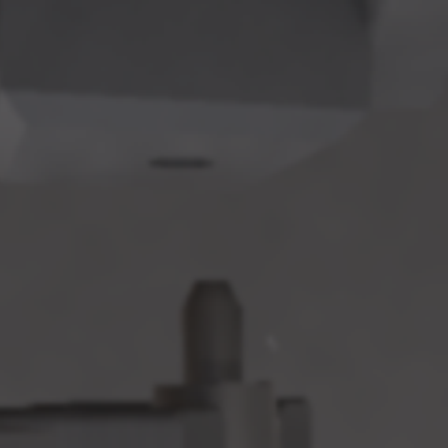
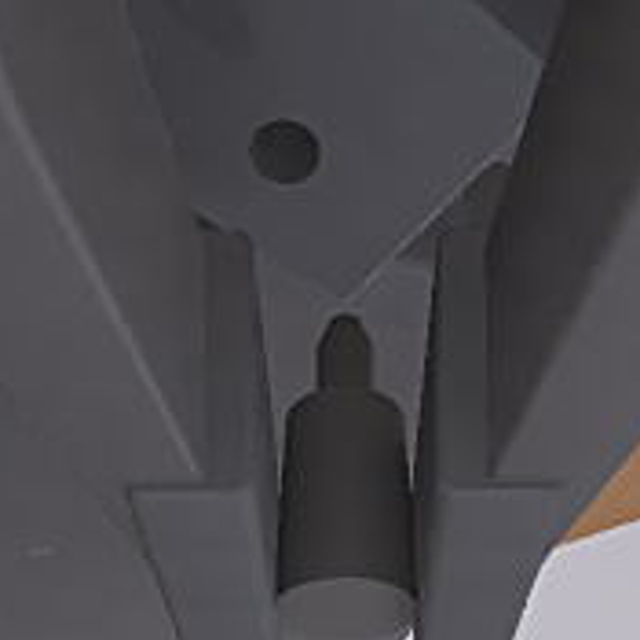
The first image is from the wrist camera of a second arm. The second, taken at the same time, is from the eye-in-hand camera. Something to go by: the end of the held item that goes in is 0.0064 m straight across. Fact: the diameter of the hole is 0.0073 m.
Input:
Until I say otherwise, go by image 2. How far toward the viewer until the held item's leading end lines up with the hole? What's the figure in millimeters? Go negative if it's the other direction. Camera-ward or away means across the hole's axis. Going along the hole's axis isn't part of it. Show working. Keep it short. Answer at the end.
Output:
Image 2: leading end at [345, 325], hole at [285, 153]
Image 1: leading end at [210, 280], hole at [181, 163]
Let g be the gap along the axis, d the offset away from image 2's camera, and s the offset to the right in image 2
s ≈ 6.3 mm
In image 2 it looks 13.8 mm out along the axis: 0.73 g + 0.68 d - 0.02 s = 13.8
In image 1 it looks 11.6 mm out along the axis: 0.99 g - 0.06 d - 0.14 s = 11.6
Solving: g = 13.0 mm, d = 6.5 mm
Final answer: +6.5
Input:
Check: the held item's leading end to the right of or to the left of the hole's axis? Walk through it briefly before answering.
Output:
Leading end at [345, 325], hole at [285, 153]
Gap along the axis ≈ 13.1 mm
Pushed straight in, it lands at [345, 207]
Its miss has a component of 59.9 px to the right
Scale that way ≈ 9.55 px/mm
Offset = 59.9 / 9.55 = 6.3 mm
Final answer: right
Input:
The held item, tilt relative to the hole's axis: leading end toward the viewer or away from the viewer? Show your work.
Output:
Leading end at [345, 325]
30 mm back along its center line: [345, 606]
If it were straight, that would be at [345, 599]
The difference has a component of 6.6 px away from the viewer
At about 4.66 px/mm, that's 6.6 / 4.66 = 1.4 mm
Its rear end leans asin(1.4 / 30) = 3° that way, so its leading end points toward the viewer
Final answer: toward
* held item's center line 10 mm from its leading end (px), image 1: [213, 377]
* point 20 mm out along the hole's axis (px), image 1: [178, 347]
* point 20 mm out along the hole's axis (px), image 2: [284, 343]
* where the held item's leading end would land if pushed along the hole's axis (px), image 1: [213, 150]
